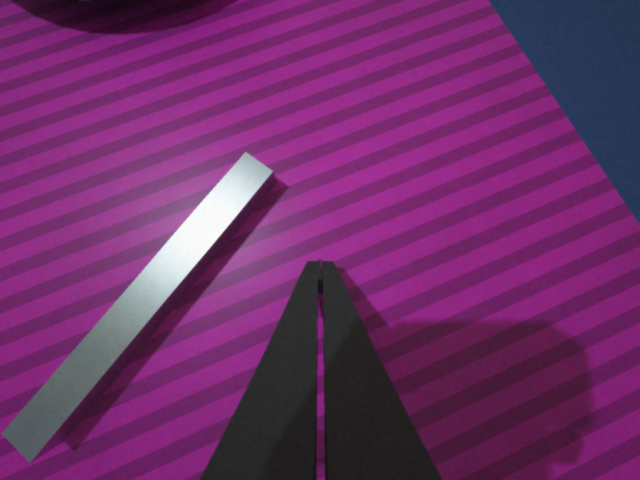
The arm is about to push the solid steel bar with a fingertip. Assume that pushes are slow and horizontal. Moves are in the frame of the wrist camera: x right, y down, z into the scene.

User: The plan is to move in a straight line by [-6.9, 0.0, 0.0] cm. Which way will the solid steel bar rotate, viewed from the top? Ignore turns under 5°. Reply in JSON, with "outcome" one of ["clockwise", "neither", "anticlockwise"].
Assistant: {"outcome": "anticlockwise"}

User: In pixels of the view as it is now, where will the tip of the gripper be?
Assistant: [169, 265]

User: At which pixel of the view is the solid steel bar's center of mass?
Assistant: [159, 289]
